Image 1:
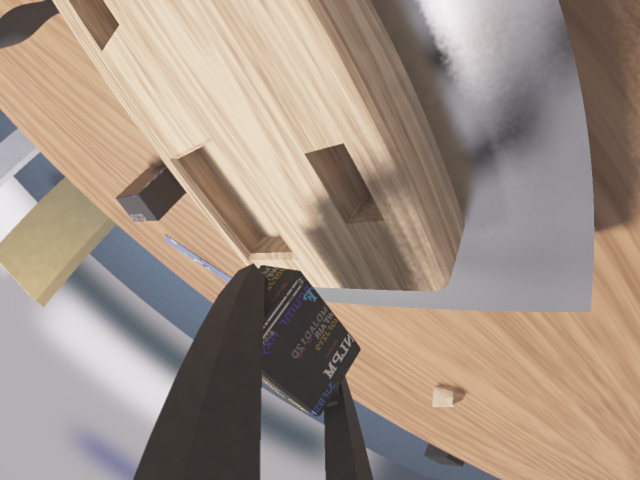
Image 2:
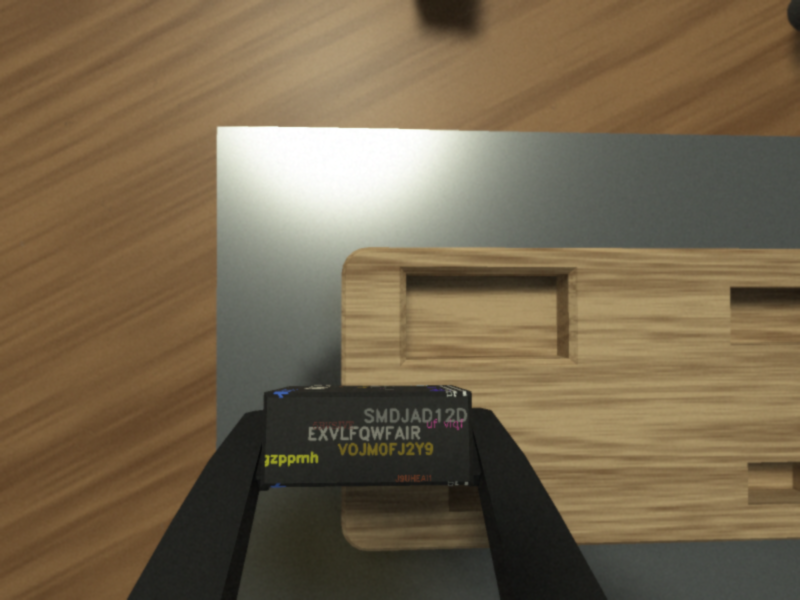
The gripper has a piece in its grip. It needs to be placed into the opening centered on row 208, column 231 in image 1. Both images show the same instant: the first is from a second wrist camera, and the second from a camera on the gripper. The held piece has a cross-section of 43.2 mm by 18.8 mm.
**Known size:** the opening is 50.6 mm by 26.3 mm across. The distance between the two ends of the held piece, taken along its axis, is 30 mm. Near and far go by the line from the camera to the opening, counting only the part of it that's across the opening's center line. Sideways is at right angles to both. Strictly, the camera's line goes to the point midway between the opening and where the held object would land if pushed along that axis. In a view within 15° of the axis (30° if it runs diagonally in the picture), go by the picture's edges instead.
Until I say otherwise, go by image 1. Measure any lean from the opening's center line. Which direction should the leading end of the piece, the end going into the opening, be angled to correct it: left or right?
left
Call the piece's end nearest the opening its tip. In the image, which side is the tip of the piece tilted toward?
Right
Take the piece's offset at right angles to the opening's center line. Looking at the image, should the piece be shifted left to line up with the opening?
Yes
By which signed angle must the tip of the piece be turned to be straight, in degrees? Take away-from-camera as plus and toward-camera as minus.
+6.3°
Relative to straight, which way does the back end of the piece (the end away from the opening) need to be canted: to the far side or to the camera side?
Camera side
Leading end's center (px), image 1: (315, 307)
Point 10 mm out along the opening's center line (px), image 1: (215, 226)
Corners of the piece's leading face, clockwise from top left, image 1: (266, 265), (300, 270), (359, 345), (325, 335)
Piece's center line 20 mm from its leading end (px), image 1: (282, 355)
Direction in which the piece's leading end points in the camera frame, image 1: [0.52, -0.71, 0.48]
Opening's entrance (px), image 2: (489, 316)
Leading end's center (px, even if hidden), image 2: (371, 421)
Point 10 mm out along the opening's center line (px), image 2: (498, 317)
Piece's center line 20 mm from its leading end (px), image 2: (369, 431)
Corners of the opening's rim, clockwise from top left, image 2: (406, 273), (571, 273), (571, 359), (406, 360)
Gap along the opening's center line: 15.2 mm
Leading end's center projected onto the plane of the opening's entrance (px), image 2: (372, 408)
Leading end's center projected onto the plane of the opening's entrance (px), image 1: (333, 274)
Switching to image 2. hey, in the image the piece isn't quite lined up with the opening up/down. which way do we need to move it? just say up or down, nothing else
up
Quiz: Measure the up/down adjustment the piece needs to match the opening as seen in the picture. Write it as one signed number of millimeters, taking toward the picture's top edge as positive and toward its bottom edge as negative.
+27.5 mm
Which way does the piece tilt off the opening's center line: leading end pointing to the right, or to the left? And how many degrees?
0.8° right
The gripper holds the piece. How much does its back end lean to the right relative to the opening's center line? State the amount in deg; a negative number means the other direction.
-0.8
